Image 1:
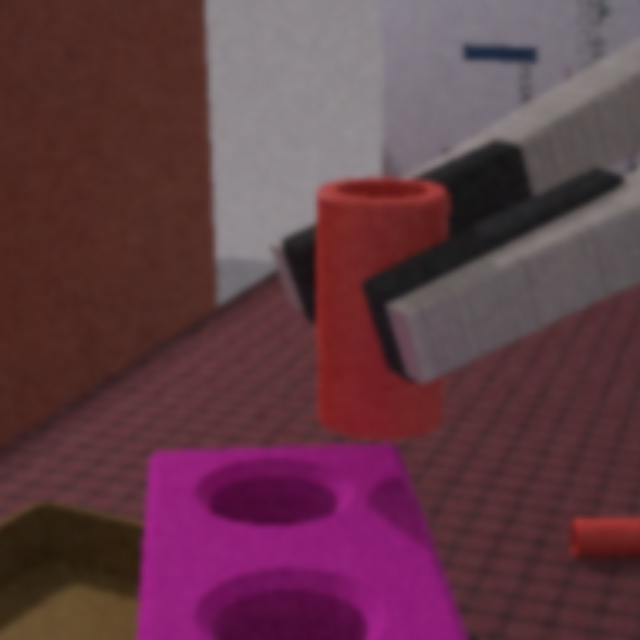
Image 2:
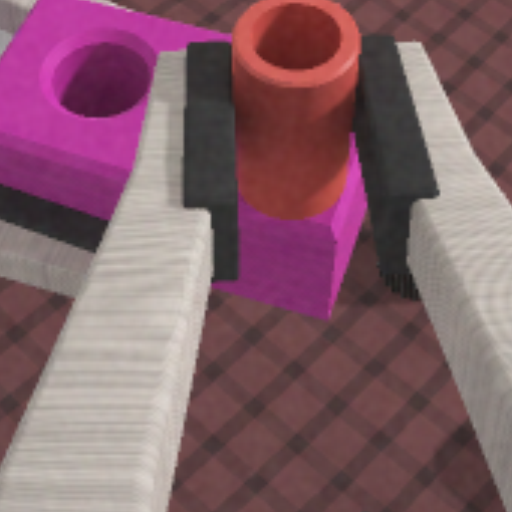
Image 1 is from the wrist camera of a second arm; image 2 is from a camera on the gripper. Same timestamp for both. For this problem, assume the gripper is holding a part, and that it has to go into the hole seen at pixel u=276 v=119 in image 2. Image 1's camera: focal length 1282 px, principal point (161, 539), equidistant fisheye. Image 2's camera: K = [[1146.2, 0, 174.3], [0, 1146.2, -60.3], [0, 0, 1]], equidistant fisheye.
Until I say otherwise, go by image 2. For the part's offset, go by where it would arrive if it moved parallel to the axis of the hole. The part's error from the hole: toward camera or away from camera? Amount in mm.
Toward camera, 15.4 mm.

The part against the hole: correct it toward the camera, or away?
away

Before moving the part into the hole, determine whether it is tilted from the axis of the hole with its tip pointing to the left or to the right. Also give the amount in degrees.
0 deg

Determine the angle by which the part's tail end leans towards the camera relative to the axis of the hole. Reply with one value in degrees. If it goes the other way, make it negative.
0
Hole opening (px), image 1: (273, 490)
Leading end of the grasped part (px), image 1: (380, 415)
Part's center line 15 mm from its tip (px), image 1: (381, 301)
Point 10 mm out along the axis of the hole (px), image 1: (272, 414)
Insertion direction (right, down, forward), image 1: [0.05, 0.89, 0.45]
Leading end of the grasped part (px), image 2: (291, 173)
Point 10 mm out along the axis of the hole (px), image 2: (277, 77)
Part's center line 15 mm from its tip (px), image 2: (293, 107)
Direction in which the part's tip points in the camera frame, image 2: [0.05, 0.74, 0.68]
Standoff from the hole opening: 6.9 mm
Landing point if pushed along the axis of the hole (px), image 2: (290, 200)
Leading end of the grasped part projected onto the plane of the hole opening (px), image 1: (379, 464)
